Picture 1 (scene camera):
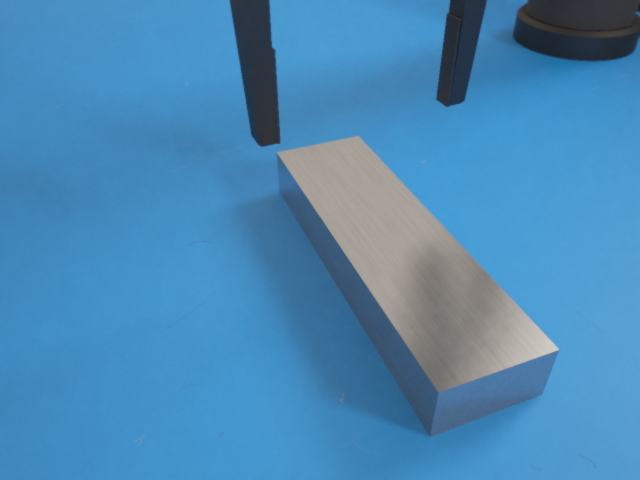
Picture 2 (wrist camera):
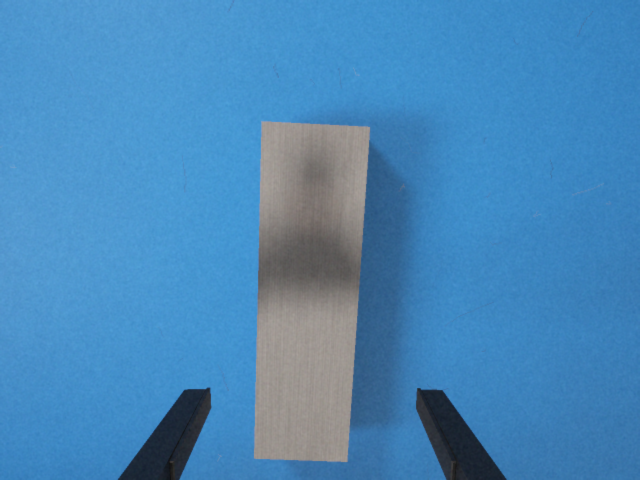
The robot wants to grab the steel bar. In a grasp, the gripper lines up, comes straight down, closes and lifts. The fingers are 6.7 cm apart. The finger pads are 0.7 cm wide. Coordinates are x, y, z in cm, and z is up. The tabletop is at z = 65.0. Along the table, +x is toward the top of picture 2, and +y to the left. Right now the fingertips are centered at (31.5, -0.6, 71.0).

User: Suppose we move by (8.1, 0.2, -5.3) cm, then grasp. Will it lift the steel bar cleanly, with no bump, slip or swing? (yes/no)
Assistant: no
